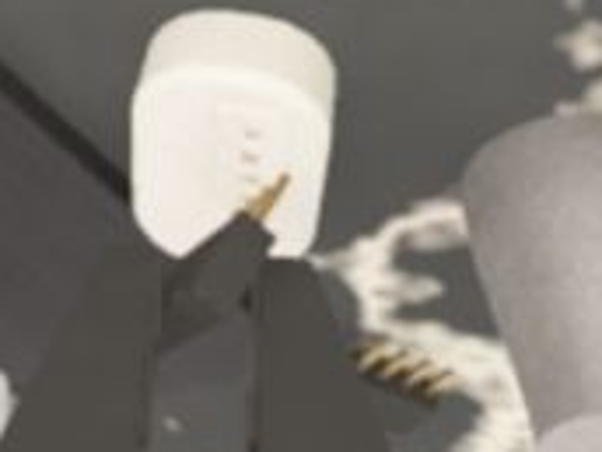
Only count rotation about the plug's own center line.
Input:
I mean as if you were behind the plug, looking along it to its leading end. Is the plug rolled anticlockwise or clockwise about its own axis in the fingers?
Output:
Clockwise
